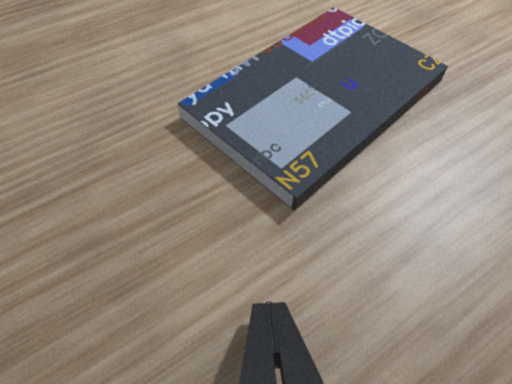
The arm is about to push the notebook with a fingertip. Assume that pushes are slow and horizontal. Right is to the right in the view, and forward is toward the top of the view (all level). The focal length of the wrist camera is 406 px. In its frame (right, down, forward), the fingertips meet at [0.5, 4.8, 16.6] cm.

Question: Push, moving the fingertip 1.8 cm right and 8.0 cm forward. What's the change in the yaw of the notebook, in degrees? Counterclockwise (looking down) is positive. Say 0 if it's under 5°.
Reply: 0

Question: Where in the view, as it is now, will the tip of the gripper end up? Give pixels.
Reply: [301, 158]

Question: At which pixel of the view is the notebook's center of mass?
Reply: [317, 91]
